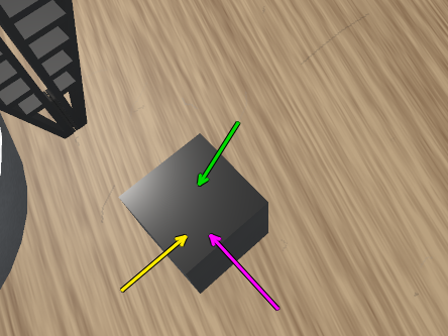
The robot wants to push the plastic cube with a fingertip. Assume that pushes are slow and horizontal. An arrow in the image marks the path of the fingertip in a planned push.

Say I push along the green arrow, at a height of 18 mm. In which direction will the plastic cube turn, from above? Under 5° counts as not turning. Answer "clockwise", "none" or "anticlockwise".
anticlockwise
